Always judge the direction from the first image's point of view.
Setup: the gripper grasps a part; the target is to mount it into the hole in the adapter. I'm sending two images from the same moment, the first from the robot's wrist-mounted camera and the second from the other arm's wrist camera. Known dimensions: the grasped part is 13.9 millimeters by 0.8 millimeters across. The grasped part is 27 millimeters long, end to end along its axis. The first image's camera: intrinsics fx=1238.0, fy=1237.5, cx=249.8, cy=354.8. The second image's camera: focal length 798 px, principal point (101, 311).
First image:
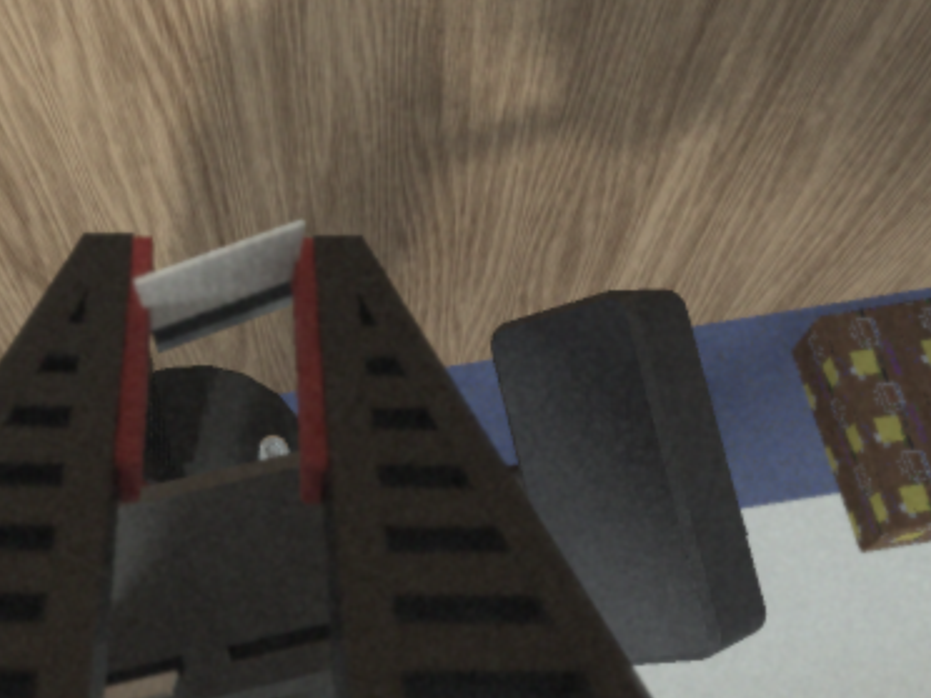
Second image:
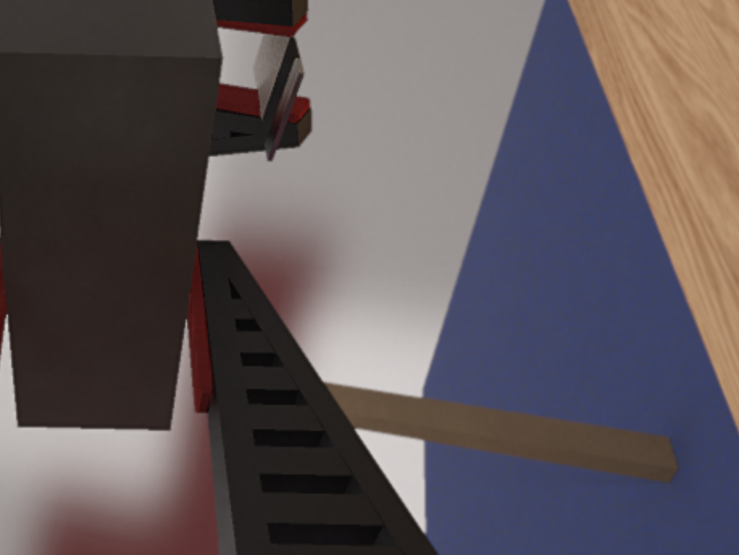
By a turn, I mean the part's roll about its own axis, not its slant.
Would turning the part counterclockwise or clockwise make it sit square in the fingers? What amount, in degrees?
21° clockwise
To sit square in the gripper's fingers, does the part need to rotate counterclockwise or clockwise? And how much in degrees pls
21° clockwise
